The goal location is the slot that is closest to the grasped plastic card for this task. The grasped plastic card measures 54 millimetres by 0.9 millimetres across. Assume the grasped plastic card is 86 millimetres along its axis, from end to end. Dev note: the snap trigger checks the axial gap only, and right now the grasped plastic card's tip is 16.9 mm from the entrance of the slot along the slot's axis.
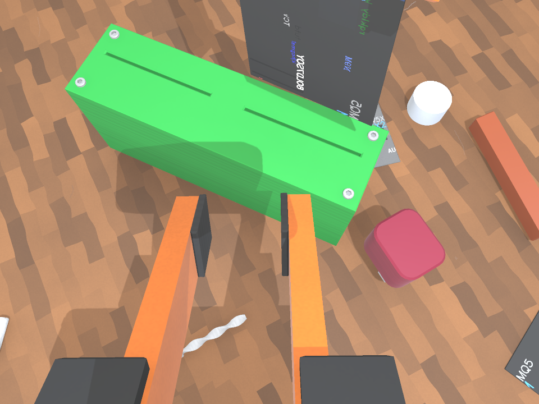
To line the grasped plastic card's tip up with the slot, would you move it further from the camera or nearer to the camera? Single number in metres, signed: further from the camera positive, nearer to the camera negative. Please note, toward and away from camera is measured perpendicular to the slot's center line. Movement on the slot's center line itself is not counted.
-0.0053
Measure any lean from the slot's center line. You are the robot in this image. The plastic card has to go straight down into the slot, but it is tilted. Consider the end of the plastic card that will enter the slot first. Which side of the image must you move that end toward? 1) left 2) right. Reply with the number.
1
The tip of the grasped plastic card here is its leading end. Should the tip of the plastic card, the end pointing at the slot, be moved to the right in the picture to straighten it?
No
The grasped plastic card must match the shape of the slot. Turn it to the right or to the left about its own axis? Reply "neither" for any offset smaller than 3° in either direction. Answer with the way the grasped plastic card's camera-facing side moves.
Right
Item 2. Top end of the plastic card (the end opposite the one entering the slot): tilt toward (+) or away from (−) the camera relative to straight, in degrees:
-4.3°
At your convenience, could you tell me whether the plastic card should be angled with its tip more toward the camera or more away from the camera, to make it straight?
Away
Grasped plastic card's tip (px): (309, 98)
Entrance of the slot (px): (301, 130)
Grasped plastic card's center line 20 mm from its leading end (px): (310, 63)
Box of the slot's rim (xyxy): [246, 107, 359, 154]
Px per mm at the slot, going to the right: 2.3
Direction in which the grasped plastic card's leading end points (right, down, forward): [0.06, 0.41, 0.91]
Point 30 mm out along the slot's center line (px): (306, 90)
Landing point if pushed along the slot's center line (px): (306, 120)
